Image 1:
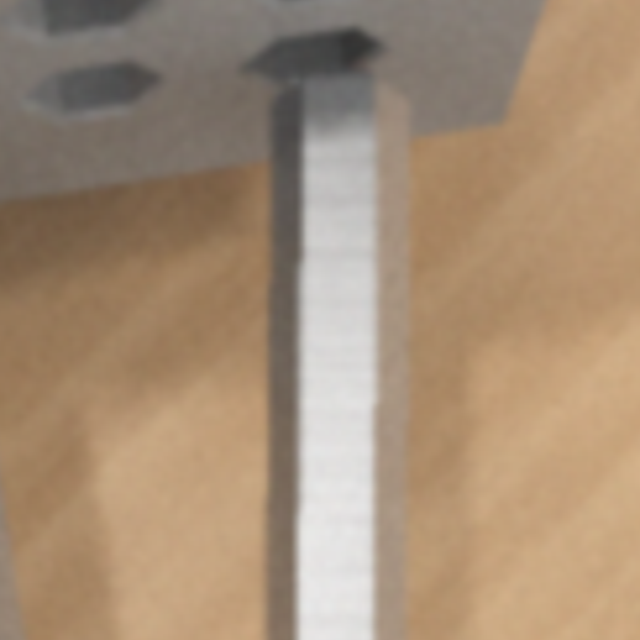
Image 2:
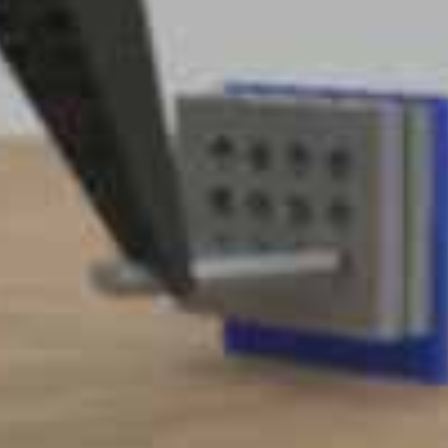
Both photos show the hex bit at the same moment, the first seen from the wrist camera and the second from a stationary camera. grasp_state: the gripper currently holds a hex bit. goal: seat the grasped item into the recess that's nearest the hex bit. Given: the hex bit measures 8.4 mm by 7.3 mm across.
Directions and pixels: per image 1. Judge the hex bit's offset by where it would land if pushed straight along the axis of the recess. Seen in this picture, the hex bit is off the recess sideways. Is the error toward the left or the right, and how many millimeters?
Toward the right, 1 mm
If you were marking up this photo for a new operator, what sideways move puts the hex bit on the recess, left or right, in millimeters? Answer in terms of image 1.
Left, 1 mm
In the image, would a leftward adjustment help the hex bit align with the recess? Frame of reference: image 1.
Yes
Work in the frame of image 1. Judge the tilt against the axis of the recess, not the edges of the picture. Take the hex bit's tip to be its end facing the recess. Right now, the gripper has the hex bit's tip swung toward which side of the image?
Right
